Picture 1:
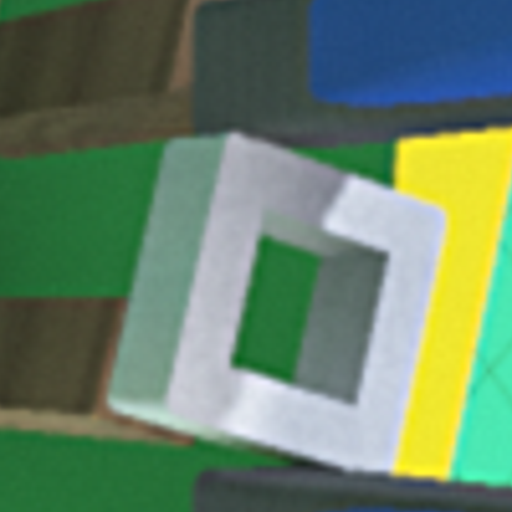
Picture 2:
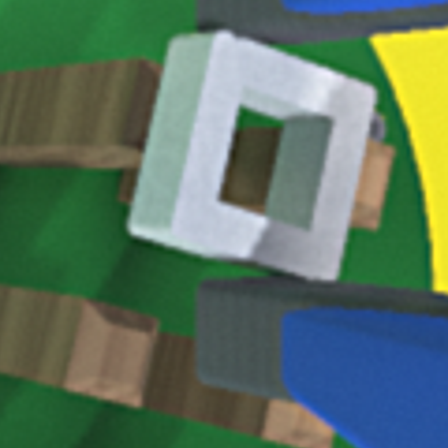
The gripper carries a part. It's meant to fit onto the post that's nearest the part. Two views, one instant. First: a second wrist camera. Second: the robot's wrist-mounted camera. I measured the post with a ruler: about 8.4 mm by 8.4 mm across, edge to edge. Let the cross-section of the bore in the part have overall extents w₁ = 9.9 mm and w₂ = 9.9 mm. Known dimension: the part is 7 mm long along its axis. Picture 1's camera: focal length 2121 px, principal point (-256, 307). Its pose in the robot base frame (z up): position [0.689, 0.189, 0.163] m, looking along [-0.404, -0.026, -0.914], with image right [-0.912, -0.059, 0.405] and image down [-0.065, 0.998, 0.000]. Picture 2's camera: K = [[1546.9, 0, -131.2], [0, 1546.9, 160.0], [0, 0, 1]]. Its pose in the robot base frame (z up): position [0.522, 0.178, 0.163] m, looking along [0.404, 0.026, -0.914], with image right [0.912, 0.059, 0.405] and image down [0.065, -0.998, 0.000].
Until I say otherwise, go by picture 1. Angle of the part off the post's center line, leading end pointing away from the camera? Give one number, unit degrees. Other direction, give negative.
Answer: 0

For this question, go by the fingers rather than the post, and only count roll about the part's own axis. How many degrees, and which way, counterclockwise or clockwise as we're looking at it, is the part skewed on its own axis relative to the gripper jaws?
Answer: 15 degrees clockwise
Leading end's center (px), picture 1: (244, 308)
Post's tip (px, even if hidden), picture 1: (172, 372)
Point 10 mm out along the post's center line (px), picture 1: (266, 376)
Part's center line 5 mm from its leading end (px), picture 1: (295, 308)
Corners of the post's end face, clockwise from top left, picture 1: (151, 327), (209, 346), (193, 416), (134, 398)
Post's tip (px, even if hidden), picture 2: (178, 112)
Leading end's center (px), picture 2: (228, 159)
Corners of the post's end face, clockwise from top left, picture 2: (163, 79), (205, 94), (194, 145), (151, 131)
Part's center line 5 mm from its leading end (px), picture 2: (265, 159)
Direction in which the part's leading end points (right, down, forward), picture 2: [-0.41, 0.00, 0.91]
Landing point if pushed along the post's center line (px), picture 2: (177, 159)
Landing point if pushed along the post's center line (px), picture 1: (174, 308)
